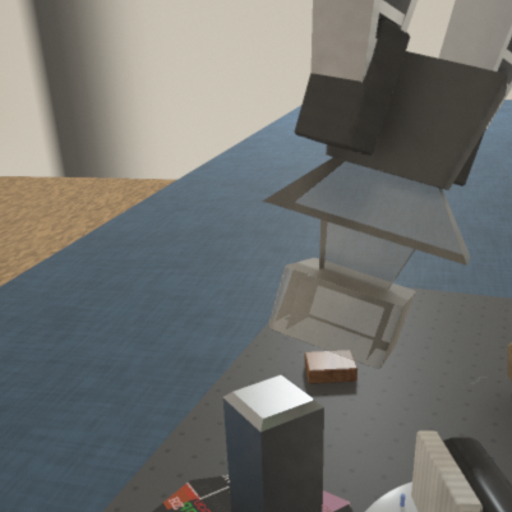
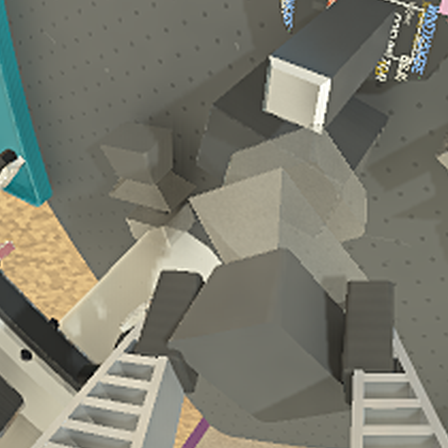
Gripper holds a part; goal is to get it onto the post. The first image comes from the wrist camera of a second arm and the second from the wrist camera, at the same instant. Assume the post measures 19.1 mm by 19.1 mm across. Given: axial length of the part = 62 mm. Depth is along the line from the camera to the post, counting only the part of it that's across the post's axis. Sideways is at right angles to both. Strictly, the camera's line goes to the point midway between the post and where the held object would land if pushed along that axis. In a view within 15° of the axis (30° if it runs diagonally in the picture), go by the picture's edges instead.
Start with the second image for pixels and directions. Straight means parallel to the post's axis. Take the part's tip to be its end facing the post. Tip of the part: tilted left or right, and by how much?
Left by 18°
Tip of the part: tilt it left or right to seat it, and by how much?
Right by 18°
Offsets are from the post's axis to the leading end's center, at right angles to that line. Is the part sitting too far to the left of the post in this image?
No
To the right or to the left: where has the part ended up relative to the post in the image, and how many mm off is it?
To the right, 15.1 mm
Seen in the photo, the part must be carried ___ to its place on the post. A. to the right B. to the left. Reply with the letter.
B
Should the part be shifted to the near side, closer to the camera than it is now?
Yes
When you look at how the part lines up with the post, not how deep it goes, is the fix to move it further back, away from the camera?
No
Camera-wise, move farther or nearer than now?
Nearer
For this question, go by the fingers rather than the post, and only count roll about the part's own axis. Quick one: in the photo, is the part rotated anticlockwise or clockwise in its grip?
It's rotated anticlockwise in its grip.
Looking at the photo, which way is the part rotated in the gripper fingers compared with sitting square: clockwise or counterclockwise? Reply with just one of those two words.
counterclockwise
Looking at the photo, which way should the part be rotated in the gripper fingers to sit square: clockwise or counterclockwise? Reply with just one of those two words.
clockwise
